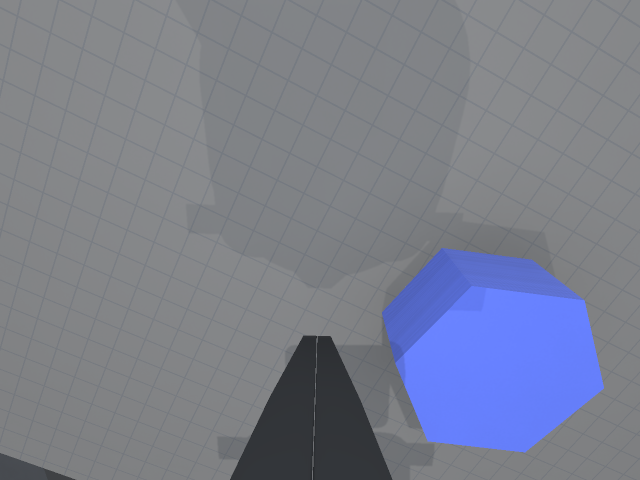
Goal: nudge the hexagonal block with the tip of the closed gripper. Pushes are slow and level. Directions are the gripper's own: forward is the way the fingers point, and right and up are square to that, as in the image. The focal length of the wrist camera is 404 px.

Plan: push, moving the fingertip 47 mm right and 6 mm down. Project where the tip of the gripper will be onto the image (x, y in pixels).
(461, 362)

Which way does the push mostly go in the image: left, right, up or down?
right

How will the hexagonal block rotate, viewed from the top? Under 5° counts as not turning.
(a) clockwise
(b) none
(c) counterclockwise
b
